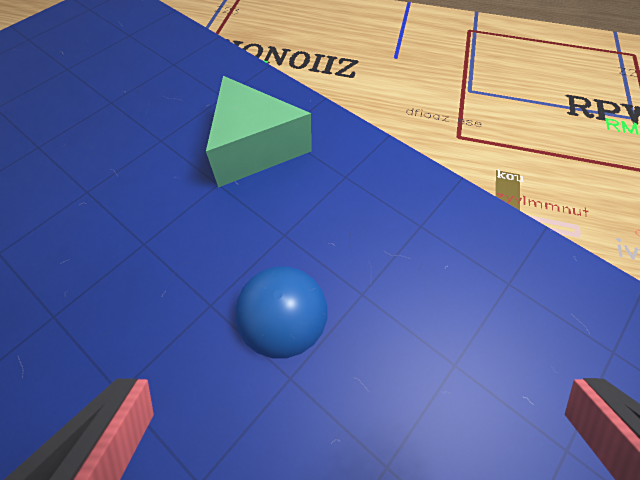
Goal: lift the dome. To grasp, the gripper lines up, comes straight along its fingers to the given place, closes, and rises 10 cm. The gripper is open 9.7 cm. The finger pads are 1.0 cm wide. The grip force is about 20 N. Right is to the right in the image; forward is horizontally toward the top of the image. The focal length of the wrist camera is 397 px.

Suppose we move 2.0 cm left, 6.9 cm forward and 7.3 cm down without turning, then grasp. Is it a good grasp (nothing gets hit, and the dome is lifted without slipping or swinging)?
No

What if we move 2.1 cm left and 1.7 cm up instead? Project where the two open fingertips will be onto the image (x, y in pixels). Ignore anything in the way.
[10, 382] and [507, 382]
